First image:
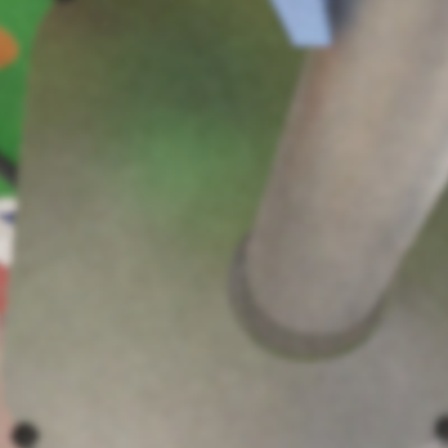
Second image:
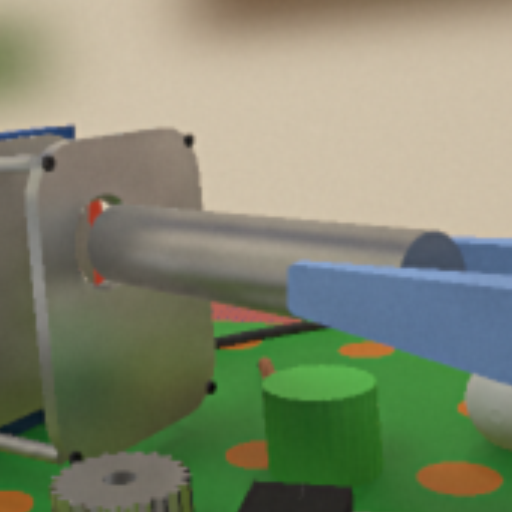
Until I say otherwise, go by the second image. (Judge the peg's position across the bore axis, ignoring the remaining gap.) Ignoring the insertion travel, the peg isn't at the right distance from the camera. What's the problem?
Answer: It's too close to the camera.
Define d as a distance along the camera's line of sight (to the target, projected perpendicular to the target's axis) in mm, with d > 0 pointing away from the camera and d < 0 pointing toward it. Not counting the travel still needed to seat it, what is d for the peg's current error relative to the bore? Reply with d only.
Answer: -1.3
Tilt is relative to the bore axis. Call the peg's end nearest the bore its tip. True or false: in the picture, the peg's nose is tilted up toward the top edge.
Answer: True
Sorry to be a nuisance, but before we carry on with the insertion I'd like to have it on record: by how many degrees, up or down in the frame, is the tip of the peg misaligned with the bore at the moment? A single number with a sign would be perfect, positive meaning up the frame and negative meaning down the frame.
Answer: +3.5°
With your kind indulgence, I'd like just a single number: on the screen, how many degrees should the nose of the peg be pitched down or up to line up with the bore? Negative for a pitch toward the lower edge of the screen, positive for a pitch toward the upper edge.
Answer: -3.5°
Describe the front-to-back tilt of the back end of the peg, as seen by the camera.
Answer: Leaning toward the camera
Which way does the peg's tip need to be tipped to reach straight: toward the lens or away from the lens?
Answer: Toward the lens, by 14.8°.
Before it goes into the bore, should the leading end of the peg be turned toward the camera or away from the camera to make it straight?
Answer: toward
